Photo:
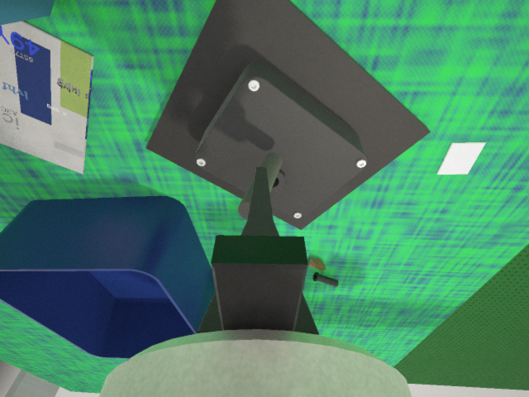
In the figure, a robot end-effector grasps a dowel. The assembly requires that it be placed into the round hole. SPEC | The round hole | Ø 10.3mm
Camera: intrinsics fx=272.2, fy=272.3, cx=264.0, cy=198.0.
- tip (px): [273, 160]
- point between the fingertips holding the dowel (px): [261, 182]
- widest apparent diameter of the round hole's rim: 16 px
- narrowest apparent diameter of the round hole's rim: 12 px
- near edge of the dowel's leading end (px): [273, 152]
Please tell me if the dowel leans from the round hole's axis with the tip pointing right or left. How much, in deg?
right, 11.8°
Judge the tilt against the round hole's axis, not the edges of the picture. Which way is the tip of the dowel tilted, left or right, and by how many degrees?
Right, 11.8 degrees
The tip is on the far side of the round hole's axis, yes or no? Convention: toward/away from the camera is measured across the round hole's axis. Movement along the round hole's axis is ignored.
no
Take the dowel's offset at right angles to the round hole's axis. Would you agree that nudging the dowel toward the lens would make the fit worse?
Yes
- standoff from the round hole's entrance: 9 mm
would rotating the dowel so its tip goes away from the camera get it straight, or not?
no
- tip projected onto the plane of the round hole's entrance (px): [273, 152]
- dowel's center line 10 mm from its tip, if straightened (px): [272, 172]
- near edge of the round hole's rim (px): [271, 175]
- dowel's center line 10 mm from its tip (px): [268, 170]
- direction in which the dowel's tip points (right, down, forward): [0.25, -0.58, 0.77]
